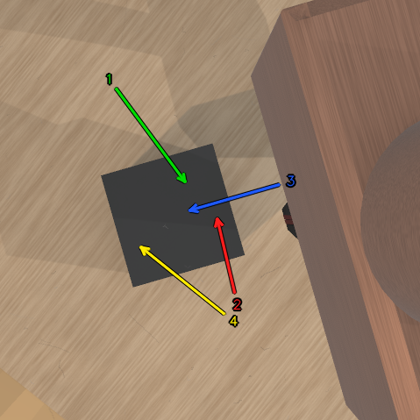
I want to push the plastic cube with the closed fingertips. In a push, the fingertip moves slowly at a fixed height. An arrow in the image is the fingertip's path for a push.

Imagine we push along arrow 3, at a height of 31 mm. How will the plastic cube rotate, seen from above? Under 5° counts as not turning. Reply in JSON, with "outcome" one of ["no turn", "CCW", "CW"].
{"outcome": "no turn"}
